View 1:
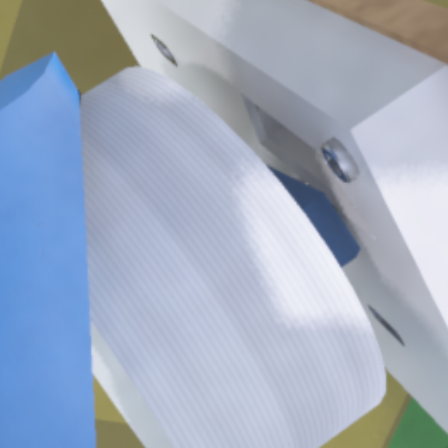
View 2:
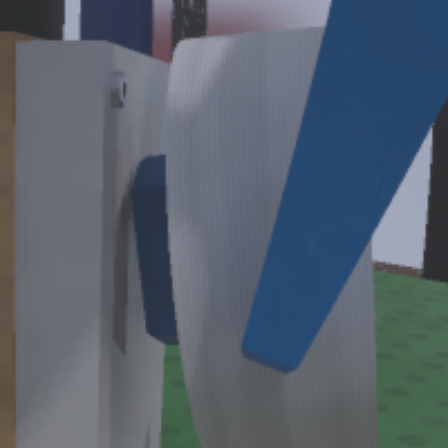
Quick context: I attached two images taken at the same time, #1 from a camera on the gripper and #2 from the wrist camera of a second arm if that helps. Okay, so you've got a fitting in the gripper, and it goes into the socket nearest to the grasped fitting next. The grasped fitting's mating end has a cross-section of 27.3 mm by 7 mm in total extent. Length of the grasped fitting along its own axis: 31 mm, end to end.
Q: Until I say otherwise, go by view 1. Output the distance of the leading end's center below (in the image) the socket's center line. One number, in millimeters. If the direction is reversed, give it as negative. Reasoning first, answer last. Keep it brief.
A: Leading end at (292, 194), socket at (294, 154)
Gap along the axis ≈ 2.1 mm
Pushed straight in, it lands at (306, 185)
Its miss has a component of 32.5 px toward the bottom of the picture
Scale that way ≈ 8.37 px/mm
Offset = 32.5 / 8.37 = 3.9 mm
So: 3.9
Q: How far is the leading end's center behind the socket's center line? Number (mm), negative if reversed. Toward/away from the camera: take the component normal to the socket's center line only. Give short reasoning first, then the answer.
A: View 1: leading end at (292, 194), socket at (294, 154)
View 2: leading end at (144, 258), socket at (122, 246)
Let g be the gap along the axis, d the offset away from view 1's camera, and s the offset downward in view 1
s ≈ 3.9 mm
In view 1 it looks 3.0 mm out along the axis: 0.98 g + 0.18 d = 3.0
In view 2 it looks 1.4 mm across the axis (down is positive): 0.76 d - 0.65 s = 1.4
Solving: g = 2.1 mm, d = 5.2 mm
So: 5.2
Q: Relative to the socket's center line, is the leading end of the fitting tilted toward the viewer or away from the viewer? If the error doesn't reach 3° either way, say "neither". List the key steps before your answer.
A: If it were straight, the fitting would be seen about 81° from end-on
It's seen about 72° from end-on
Its tail end leans 81 - 72 = 9° toward the viewer, so its leading end points away from the viewer
So: away
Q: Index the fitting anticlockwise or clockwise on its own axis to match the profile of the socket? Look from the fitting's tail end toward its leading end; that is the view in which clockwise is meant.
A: clockwise
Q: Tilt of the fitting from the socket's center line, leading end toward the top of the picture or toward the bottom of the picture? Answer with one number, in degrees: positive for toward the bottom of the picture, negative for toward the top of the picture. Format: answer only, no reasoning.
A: 0
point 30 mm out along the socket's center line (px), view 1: (80, 297)
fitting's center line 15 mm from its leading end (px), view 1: (191, 261)
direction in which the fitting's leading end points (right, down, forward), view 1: [0.82, -0.54, 0.18]
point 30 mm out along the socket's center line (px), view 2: (353, 261)
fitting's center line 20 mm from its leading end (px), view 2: (290, 250)
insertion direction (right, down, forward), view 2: [-0.97, -0.08, 0.21]
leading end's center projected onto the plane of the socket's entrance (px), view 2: (129, 257)
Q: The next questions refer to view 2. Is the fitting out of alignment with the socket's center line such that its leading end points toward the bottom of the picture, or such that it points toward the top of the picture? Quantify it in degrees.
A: 7° down
